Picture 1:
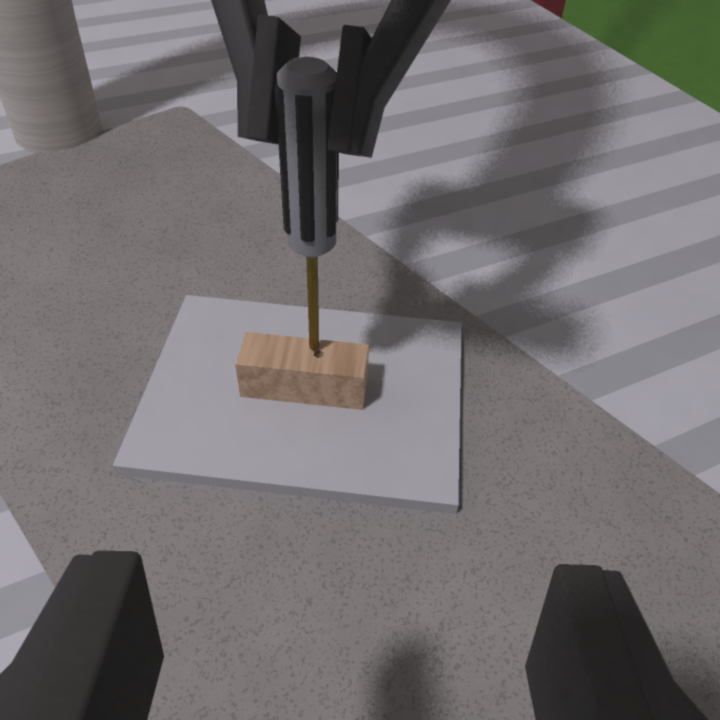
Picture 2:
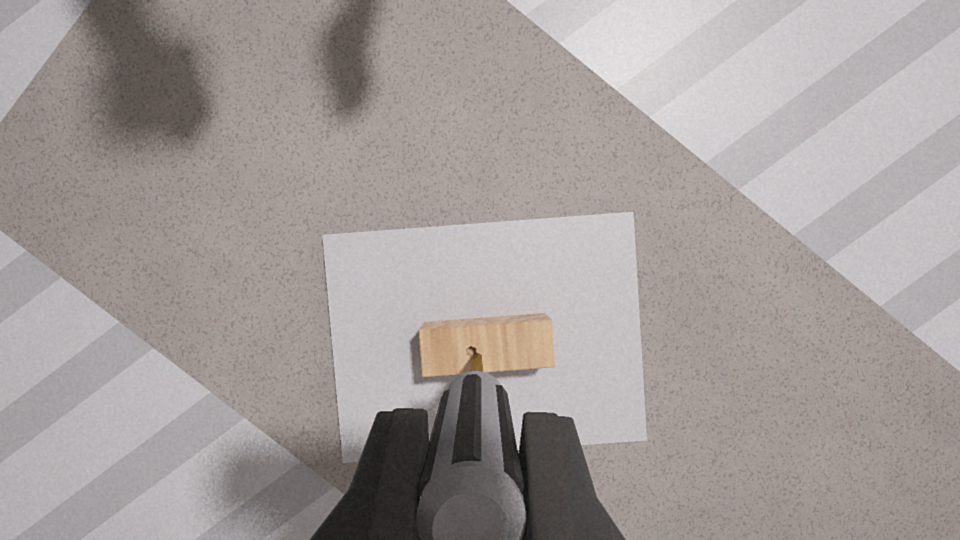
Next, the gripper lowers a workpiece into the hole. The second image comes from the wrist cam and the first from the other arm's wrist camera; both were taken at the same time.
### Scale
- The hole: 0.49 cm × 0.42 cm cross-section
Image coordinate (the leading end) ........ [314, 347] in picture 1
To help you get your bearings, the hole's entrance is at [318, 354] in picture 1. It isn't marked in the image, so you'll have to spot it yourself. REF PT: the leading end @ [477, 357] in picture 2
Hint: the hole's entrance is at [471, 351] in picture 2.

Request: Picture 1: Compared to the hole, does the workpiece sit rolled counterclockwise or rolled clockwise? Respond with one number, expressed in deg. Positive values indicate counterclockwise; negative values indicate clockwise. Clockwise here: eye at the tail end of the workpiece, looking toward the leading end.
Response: -6
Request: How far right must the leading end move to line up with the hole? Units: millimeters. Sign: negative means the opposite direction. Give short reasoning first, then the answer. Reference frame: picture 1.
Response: Leading end at [314, 347], hole at [318, 354]
Gap along the axis ≈ 1.3 mm
Pushed straight in, it lands at [314, 349]
Its miss has a component of 4.2 px left
Scale that way ≈ 2.32 px/mm
Offset = 4.2 / 2.32 = 1.8 mm
Answer: 1.8
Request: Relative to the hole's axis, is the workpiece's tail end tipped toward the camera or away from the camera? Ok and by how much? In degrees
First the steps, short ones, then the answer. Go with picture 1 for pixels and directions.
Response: If it were straight, the workpiece would be seen about 44° from end-on
It's seen about 44° from end-on
Its tail end leans 44 - 44 = 0°
Answer: 0°
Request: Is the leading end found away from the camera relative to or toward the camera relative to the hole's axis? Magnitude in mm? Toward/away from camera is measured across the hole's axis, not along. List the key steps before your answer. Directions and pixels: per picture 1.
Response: Picture 1: leading end at [314, 347], hole at [318, 354]
Picture 2: leading end at [477, 357], hole at [471, 351]
Let g be the gap along the axis, d the offset away from picture 1's camera, and s the offset to the right in picture 1
s ≈ -1.8 mm
In picture 1 it looks 2.9 mm out along the axis: 0.69 g + 0.73 d = 2.9
In picture 2 it looks 2.2 mm out along the axis: 0.21 g + 0.92 d + 0.33 s = 2.2
Solving: g = 1.3 mm, d = 2.7 mm
Answer: away, 2.7 mm
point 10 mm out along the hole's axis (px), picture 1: [318, 337]
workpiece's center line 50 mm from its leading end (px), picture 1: [312, 255]
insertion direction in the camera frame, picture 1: [-0.03, 0.68, 0.73]
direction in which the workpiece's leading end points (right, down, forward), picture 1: [-0.03, 0.68, 0.73]
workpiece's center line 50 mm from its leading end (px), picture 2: [475, 394]
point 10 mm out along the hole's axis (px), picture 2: [470, 357]
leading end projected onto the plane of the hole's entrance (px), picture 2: [477, 356]
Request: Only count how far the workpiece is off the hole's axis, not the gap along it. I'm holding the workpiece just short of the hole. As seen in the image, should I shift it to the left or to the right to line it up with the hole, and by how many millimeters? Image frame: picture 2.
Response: To the left, 2.4 mm
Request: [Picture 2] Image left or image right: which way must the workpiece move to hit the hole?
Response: Image left
